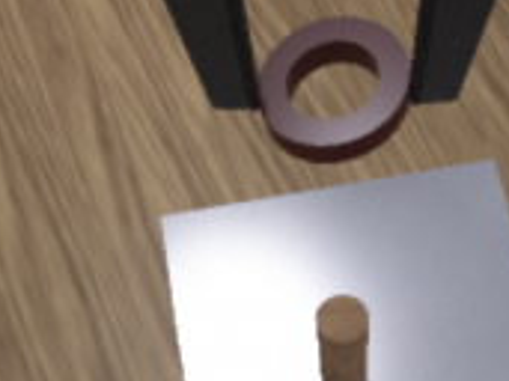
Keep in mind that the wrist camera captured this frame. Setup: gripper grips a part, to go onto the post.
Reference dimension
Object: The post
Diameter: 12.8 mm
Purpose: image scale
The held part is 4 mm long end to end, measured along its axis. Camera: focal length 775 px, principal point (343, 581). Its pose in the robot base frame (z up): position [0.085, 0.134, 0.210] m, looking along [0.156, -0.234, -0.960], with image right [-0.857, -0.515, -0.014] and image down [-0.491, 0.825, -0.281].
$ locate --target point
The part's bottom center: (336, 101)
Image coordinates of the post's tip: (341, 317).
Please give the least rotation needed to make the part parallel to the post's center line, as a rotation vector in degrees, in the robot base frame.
[6, -5, 0]
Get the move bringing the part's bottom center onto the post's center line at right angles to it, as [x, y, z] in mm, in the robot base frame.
[-0.9, 1.4, 0.0]
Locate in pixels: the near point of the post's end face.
(342, 341)
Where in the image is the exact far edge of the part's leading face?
(334, 40)
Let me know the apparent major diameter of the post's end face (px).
55 px
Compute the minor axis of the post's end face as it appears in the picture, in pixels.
47 px
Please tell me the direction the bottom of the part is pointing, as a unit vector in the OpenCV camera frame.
[0.14, 0.23, 0.96]
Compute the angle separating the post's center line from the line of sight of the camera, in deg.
35.1 degrees
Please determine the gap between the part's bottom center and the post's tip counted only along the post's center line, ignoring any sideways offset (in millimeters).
56.4 mm
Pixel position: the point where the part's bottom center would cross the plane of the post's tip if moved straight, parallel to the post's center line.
(341, 311)
